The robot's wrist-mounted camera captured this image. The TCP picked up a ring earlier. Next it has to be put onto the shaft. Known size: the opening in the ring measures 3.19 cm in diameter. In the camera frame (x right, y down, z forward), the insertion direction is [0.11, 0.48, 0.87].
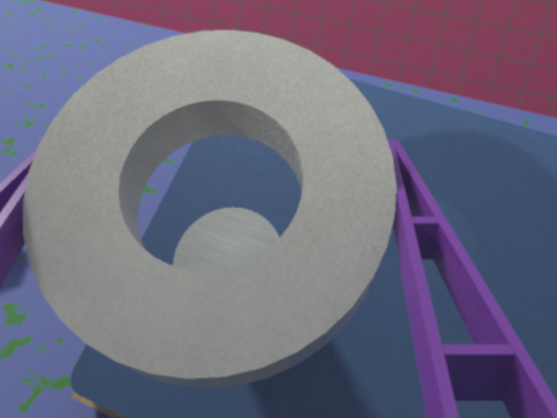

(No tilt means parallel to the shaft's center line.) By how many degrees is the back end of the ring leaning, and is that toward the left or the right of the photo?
6°, toward the right.
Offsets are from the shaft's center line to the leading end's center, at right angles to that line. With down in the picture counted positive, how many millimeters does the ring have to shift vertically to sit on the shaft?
6.4 mm
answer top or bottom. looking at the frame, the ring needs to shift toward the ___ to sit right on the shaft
bottom
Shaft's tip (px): (227, 260)
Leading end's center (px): (221, 208)
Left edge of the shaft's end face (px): (173, 262)
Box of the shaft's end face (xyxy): [173, 207, 283, 318]
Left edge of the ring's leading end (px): (56, 208)
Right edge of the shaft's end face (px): (283, 258)
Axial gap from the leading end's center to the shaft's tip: 13.3 mm
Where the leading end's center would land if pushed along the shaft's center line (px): (235, 230)
